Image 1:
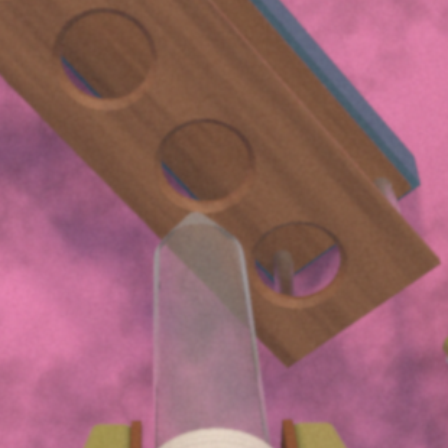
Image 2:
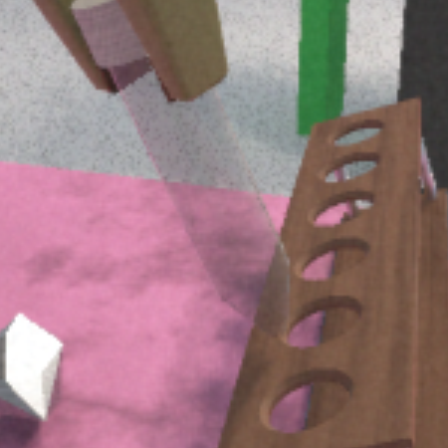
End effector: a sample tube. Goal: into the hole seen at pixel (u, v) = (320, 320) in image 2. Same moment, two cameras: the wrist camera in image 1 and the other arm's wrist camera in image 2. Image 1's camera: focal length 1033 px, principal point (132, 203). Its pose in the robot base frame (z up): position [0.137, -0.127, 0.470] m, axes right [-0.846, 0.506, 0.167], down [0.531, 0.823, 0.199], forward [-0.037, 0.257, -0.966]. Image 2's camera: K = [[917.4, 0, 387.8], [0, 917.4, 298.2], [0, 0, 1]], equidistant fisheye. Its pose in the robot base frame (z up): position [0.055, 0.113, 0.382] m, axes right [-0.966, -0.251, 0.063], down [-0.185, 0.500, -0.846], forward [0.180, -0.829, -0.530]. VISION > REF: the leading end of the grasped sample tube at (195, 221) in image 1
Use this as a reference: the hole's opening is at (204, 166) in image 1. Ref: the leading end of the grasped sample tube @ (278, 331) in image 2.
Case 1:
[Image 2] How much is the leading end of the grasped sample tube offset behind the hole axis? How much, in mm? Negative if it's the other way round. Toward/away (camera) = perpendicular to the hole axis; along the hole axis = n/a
-4.1
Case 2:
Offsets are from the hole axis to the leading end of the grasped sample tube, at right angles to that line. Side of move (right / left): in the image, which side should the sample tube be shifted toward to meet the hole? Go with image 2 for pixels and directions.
Right
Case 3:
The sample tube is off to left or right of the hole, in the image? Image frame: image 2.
Left
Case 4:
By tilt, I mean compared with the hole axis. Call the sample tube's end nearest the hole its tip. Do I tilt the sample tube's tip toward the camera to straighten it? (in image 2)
Yes.
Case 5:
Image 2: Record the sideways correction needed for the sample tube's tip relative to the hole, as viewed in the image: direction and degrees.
Left, 2°
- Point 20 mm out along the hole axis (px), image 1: (202, 205)
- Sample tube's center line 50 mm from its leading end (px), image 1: (206, 366)
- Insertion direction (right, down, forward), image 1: [0.08, -0.42, 0.90]
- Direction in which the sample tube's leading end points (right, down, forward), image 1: [0.02, -0.49, 0.87]
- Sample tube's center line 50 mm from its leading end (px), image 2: (197, 156)
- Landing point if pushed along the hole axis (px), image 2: (283, 344)
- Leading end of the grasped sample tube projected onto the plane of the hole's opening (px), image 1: (196, 213)
